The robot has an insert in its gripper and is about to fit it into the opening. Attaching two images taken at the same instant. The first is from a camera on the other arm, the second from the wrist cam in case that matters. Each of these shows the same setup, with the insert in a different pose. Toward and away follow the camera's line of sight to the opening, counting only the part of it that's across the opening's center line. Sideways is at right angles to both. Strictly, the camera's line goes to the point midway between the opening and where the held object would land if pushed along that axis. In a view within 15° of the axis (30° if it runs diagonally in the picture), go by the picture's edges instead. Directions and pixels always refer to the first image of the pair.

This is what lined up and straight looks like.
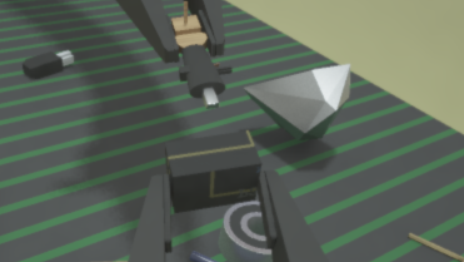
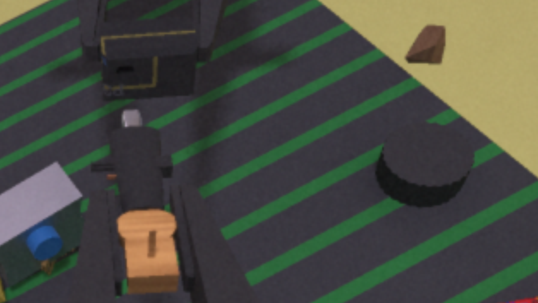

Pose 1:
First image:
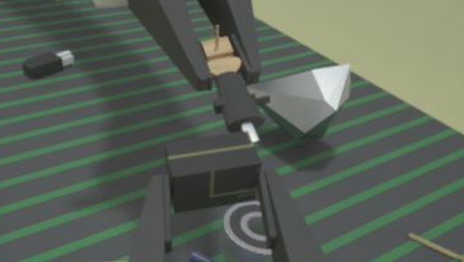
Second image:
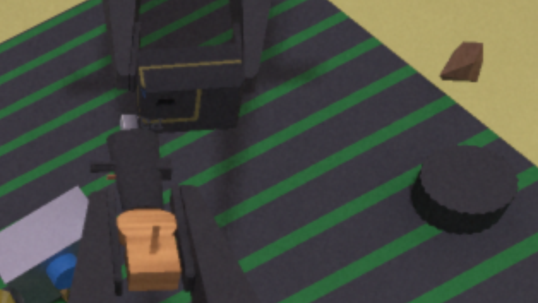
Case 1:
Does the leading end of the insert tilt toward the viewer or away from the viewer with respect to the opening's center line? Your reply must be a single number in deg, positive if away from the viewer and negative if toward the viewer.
+2.7
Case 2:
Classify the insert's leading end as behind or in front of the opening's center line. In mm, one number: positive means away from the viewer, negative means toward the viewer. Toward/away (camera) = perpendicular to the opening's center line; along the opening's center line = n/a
+6
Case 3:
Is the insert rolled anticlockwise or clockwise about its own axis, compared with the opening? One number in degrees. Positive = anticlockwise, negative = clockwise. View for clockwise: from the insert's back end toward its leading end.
-3.1
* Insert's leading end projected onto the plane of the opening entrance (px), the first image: (254,145)
